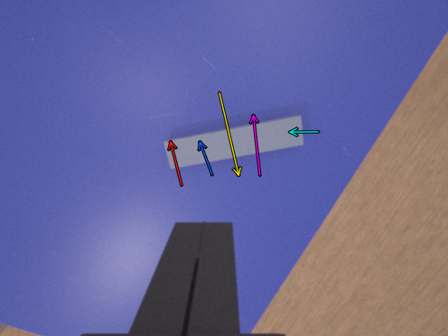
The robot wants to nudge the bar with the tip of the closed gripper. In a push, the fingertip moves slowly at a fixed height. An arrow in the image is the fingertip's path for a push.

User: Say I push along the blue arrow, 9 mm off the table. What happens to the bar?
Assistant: It slides, and turns clockwise by about 20° (seen from above).
